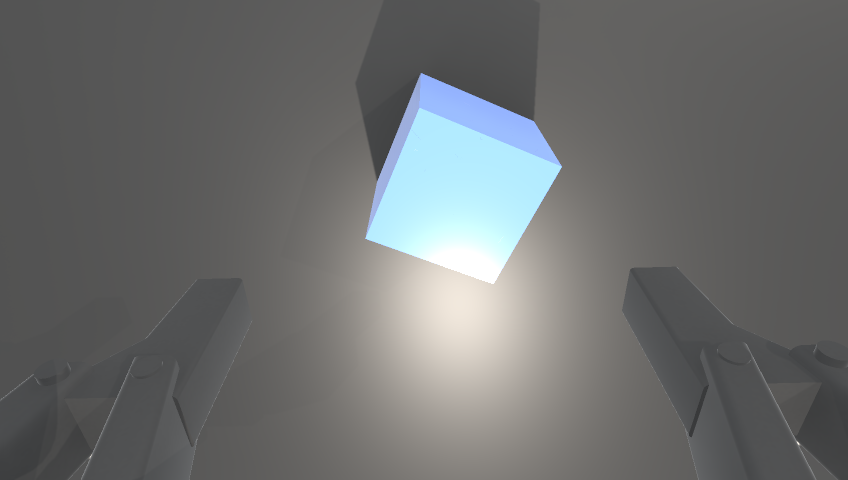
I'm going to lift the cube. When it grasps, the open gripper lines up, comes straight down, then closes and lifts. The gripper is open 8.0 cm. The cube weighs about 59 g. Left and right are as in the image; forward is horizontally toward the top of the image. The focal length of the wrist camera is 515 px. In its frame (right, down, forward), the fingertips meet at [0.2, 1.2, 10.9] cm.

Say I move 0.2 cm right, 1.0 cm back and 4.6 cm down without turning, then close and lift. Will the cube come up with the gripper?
Yes.

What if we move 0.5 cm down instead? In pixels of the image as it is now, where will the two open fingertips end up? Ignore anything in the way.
[254, 286] and [617, 276]

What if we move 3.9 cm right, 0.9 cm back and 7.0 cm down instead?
[429, 199] and [666, 192]
